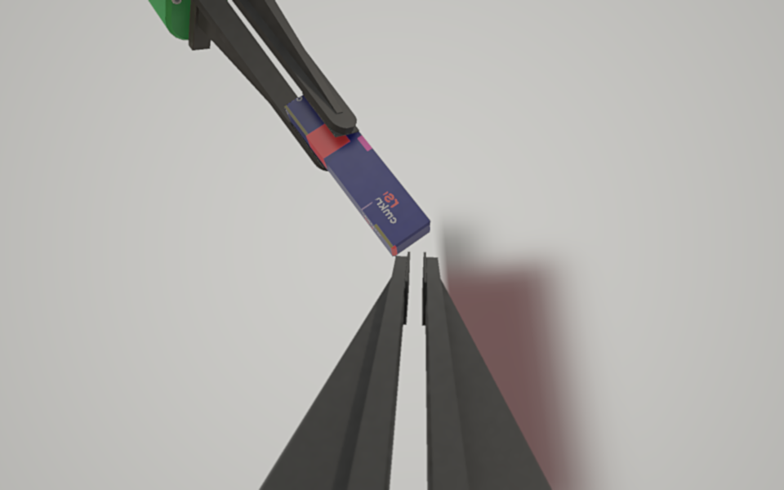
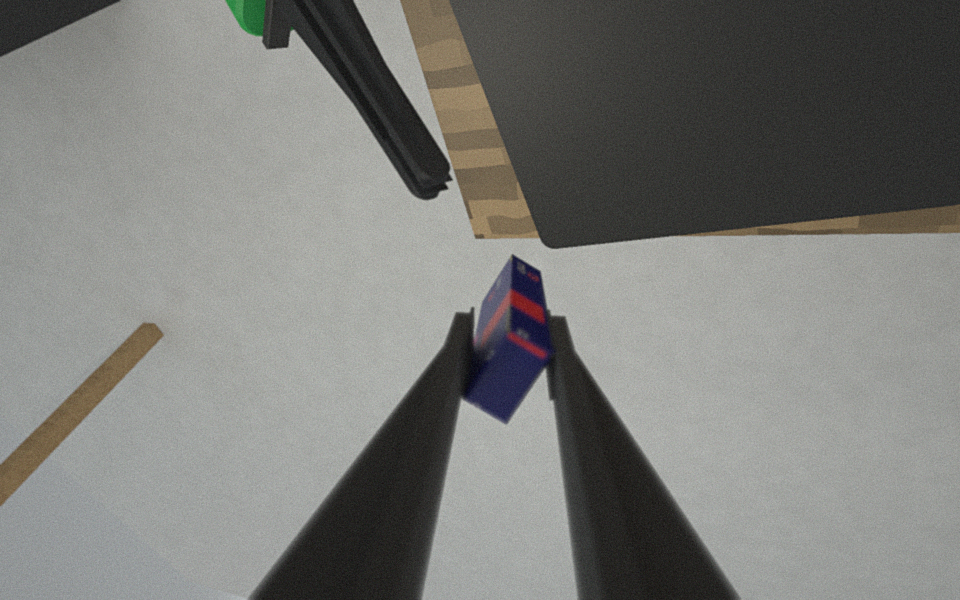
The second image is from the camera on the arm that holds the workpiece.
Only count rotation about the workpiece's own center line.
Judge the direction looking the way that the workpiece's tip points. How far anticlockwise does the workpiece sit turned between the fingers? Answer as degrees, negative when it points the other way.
-30
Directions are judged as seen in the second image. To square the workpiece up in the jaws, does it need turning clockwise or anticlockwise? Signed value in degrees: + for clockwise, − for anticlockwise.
-30
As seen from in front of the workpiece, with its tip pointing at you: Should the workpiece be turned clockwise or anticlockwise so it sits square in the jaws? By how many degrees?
30 degrees clockwise
